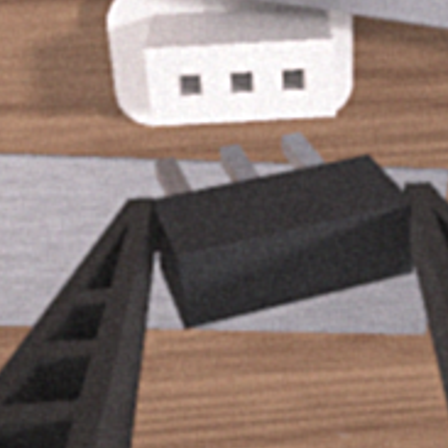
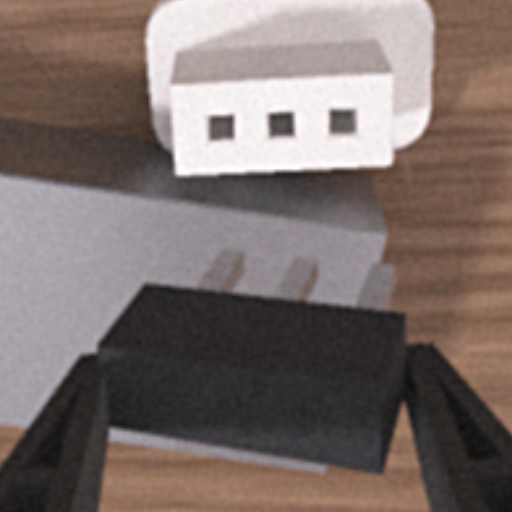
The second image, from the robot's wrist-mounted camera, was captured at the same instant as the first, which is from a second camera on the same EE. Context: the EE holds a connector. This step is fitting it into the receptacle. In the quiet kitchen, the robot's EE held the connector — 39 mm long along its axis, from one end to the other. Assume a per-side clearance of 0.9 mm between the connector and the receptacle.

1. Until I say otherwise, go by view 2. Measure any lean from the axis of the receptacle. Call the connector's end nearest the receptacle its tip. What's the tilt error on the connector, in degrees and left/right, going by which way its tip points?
17° right
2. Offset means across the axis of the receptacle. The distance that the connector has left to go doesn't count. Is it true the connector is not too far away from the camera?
No
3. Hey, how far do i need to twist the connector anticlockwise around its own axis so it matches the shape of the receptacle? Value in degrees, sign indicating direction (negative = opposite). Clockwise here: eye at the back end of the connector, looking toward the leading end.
0
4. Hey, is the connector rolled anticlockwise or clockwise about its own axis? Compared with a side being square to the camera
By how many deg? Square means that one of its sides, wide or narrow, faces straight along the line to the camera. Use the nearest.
24° anticlockwise
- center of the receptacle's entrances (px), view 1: (241, 83)
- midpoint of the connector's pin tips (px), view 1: (229, 154)
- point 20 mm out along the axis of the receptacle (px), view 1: (240, 121)
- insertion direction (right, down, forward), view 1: [-0.05, -0.42, 0.90]
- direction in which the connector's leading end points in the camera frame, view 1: [-0.35, -0.39, 0.85]
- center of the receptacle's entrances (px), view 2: (282, 125)
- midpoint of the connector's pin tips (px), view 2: (306, 266)
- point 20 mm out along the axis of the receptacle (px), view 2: (287, 163)
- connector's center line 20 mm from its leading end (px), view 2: (273, 331)
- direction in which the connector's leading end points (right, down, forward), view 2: [0.36, -0.40, 0.84]
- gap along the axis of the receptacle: 48 mm
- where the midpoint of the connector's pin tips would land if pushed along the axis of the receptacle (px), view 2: (289, 156)
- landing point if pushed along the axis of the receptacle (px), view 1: (233, 57)
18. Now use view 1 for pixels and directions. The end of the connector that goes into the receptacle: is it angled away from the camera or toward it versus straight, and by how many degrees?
Away from the camera, 2°
